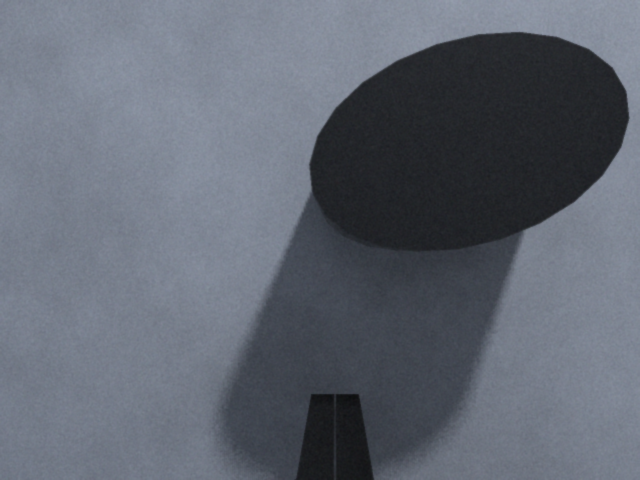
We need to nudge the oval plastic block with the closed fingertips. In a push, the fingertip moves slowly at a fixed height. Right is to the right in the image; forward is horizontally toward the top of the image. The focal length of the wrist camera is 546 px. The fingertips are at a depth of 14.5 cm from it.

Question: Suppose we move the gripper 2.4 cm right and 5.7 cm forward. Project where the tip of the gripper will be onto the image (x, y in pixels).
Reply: [425, 197]

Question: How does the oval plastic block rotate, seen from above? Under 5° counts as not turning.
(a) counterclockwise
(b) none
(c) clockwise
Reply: b

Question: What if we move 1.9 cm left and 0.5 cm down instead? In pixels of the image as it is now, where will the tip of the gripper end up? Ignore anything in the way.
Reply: [266, 406]
